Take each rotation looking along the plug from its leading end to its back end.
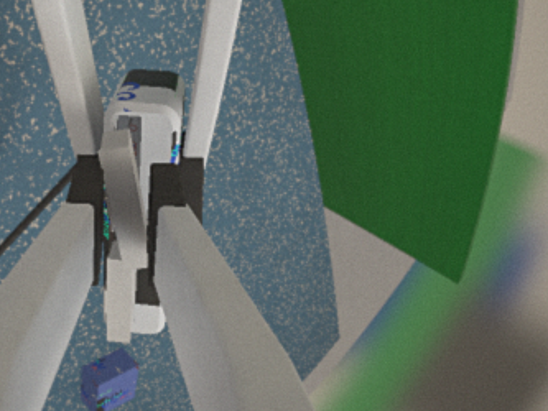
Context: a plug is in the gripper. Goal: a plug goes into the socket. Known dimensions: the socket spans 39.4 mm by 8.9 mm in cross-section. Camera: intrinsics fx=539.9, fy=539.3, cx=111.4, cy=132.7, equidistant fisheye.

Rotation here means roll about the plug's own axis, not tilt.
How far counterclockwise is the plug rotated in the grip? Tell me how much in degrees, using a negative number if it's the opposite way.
-12
